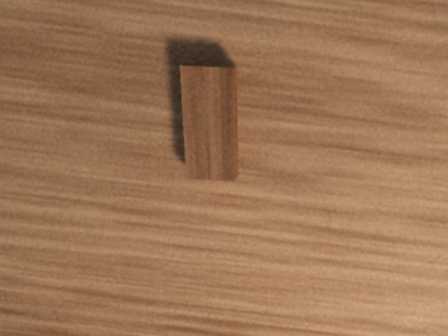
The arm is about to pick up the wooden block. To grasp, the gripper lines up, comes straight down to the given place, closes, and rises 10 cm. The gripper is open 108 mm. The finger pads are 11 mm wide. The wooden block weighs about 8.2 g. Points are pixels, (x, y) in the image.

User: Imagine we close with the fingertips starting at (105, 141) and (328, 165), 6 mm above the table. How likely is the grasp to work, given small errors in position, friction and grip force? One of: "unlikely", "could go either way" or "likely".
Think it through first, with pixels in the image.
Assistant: Way in: clear.
The fingers overlap it by 6 mm from their tips.
Width at the pads: 23 mm
Once gripped, the pads press on it head-on.
Weight: about 8.2 g
Center of mass: (211, 124), 13 mm horizontally from the middle of where it's gripped
The pads can hold that.
Answer: likely
